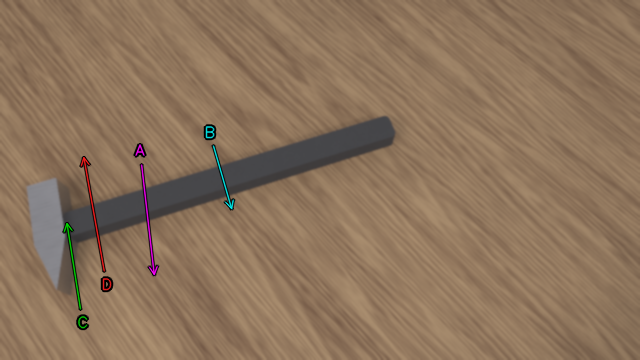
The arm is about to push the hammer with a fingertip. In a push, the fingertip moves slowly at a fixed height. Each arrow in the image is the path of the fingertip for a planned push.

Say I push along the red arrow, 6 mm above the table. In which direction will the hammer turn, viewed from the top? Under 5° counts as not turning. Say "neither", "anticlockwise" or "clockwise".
anticlockwise
